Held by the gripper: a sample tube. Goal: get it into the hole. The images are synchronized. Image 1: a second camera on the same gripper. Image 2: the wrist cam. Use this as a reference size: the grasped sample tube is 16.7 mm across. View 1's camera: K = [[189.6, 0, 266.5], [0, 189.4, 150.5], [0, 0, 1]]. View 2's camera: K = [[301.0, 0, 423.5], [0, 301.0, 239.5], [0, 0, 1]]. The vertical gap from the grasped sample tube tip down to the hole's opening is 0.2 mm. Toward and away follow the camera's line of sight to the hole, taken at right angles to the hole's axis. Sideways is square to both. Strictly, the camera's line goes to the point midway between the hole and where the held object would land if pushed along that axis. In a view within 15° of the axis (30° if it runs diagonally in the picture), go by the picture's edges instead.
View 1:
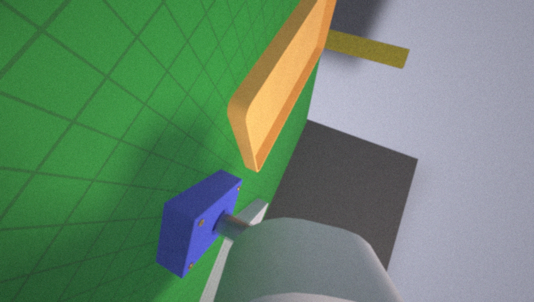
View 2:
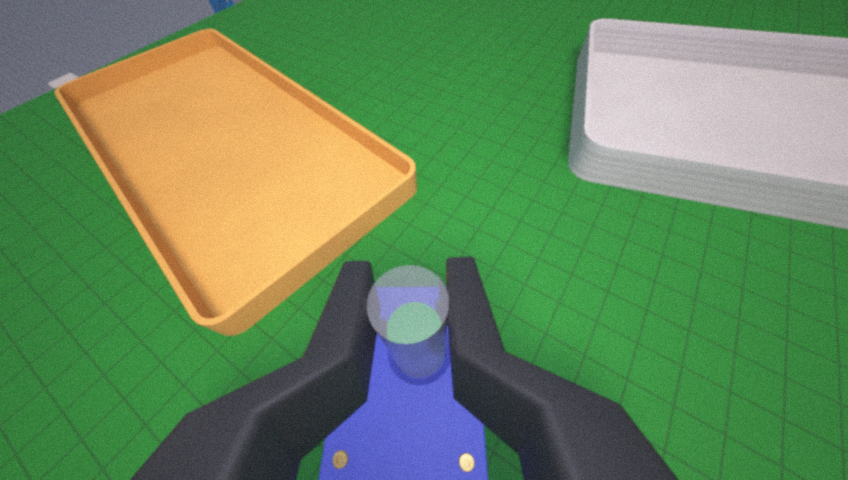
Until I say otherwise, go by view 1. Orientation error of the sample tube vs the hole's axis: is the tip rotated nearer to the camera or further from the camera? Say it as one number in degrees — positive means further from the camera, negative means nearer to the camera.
0
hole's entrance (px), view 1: (220, 221)
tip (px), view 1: (220, 221)
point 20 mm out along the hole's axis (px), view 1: (244, 234)
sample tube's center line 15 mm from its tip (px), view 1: (238, 231)
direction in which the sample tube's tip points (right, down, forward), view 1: [-0.90, -0.38, 0.21]
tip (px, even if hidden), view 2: (419, 350)
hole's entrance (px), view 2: (419, 349)
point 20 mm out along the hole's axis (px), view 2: (415, 332)
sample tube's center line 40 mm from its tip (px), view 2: (409, 307)
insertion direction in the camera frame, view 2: [0.04, 0.54, 0.84]
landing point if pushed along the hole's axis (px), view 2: (419, 350)
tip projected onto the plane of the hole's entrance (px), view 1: (220, 221)
